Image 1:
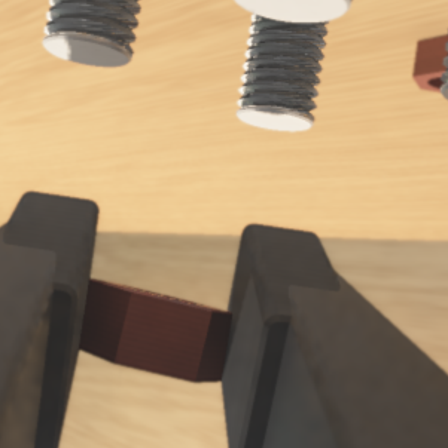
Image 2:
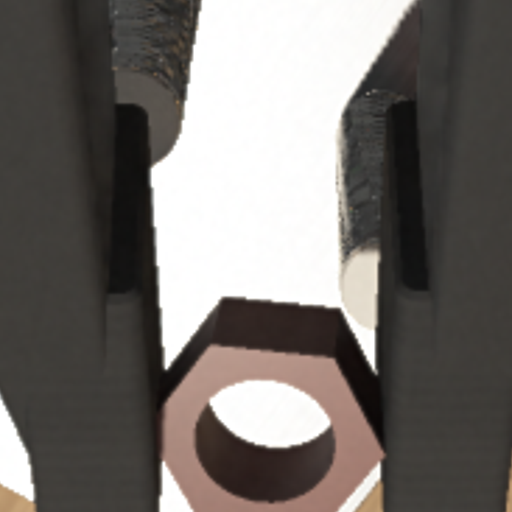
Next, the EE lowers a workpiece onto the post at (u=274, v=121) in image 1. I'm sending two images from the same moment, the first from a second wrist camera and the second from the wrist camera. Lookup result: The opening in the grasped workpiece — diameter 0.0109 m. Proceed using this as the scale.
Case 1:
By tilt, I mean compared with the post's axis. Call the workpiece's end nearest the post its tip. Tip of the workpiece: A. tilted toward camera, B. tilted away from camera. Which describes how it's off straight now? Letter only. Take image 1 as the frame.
A

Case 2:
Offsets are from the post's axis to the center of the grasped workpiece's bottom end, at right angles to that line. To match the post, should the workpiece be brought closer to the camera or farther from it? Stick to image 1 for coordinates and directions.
Farther

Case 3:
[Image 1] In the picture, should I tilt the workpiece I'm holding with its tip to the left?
Yes

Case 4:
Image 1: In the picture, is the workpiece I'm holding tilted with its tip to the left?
No

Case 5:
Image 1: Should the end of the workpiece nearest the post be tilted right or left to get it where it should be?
left

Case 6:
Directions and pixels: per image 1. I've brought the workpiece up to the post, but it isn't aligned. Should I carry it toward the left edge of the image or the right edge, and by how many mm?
The right edge, 9.9 mm

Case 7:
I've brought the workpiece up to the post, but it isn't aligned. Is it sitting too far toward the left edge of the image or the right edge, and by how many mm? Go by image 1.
The left edge, 9.9 mm

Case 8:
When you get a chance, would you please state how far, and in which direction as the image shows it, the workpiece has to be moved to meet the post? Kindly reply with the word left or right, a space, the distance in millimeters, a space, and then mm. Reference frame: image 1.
right 9.9 mm
